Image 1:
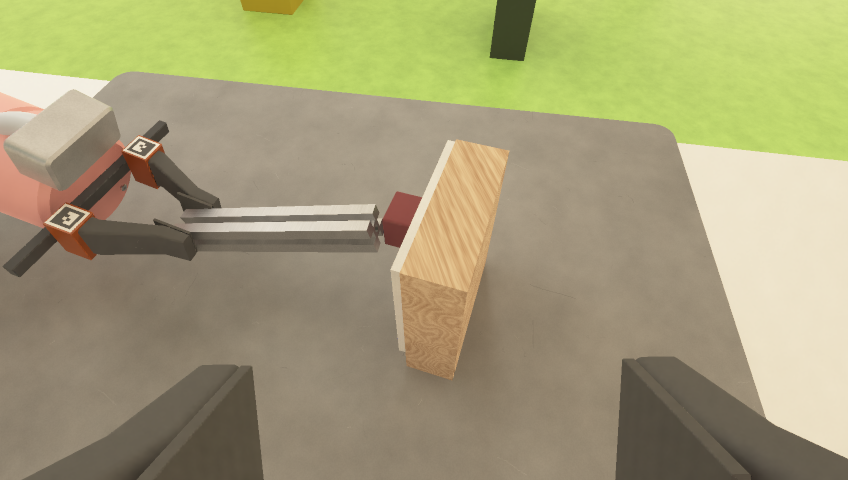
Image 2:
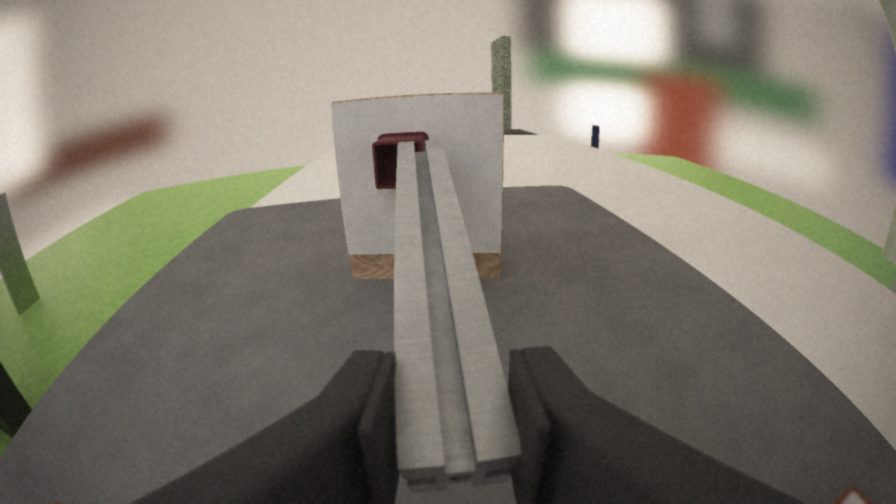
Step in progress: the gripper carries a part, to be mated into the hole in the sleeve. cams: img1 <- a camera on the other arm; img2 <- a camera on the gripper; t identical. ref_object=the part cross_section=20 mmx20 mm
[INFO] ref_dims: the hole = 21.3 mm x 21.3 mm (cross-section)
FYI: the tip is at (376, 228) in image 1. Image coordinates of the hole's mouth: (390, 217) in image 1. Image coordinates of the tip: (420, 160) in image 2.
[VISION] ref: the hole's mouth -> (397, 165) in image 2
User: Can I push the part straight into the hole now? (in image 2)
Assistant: No. Swing the part's back end 8° left and 13° toward the top of the picture, pivoting on its tip. Shift the part 12.0 mm left and 2.9 mm toward the bottom of the picture. Then guide it straight in.

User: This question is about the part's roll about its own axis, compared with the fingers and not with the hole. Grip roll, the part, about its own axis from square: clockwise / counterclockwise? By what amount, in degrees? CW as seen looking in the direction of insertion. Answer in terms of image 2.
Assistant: 0°
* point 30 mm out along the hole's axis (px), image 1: (344, 205)
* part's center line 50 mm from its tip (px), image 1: (300, 229)
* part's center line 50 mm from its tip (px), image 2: (427, 216)
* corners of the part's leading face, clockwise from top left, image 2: (397, 142), (441, 139), (442, 177), (401, 180)
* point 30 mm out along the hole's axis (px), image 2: (384, 178)
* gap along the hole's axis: 4.0 mm
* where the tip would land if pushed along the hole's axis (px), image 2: (421, 158)
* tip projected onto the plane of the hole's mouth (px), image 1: (383, 230)

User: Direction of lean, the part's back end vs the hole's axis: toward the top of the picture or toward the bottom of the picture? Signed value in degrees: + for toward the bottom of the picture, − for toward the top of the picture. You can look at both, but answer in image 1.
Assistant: 14

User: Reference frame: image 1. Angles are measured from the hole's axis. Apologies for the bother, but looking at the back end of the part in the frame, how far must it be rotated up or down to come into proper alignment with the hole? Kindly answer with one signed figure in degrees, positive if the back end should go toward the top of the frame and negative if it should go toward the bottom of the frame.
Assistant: +14°
